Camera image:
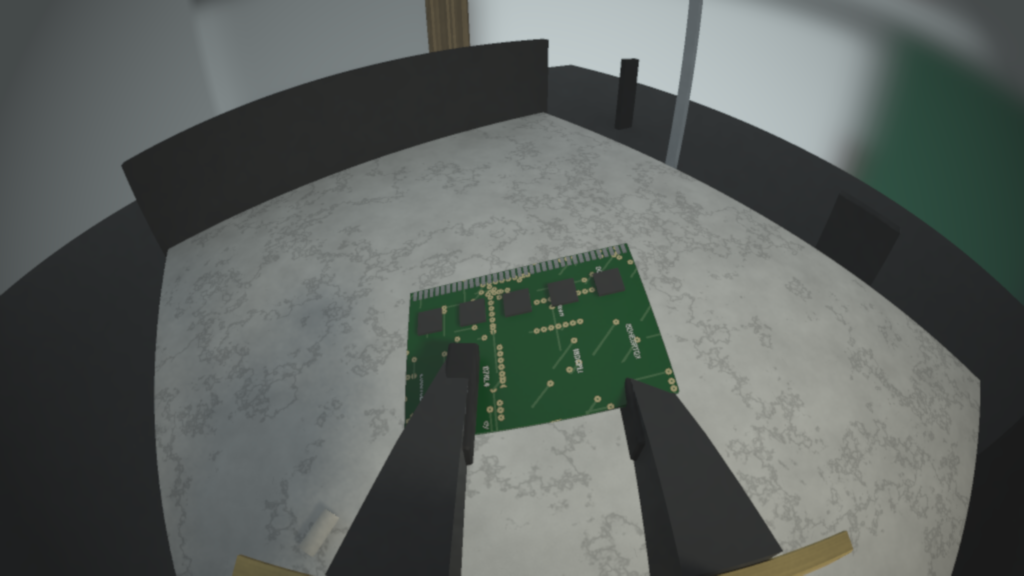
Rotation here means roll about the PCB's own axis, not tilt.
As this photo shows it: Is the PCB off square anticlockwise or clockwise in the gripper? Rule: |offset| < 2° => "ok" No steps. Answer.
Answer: anticlockwise
